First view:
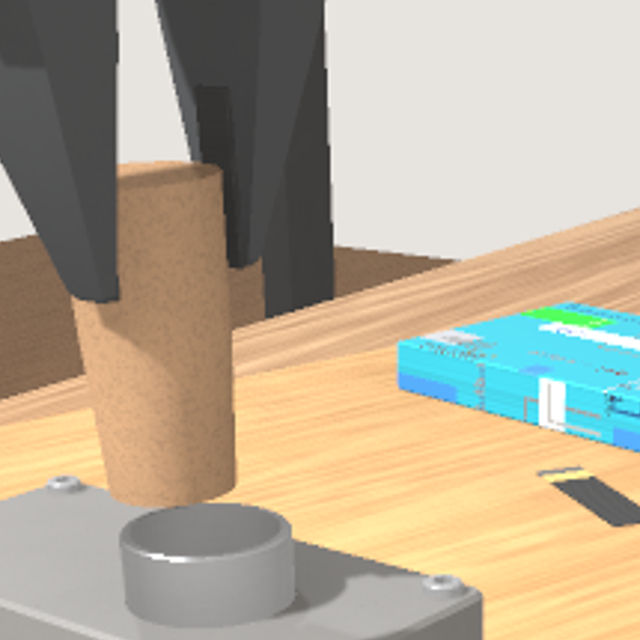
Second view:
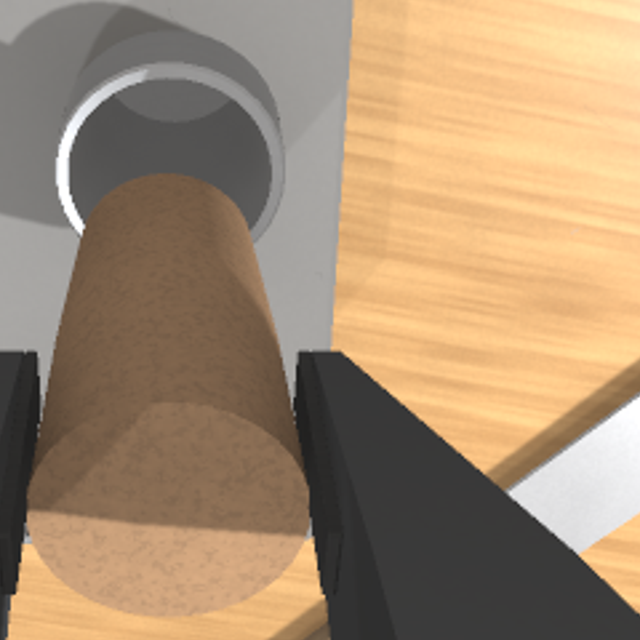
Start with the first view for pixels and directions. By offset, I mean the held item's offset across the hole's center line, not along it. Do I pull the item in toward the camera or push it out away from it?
Pull it in toward the camera, 5 mm.

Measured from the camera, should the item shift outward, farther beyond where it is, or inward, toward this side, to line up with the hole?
Inward

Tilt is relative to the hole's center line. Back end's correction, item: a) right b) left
a

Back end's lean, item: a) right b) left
b

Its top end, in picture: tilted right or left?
left

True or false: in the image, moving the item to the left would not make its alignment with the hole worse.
False
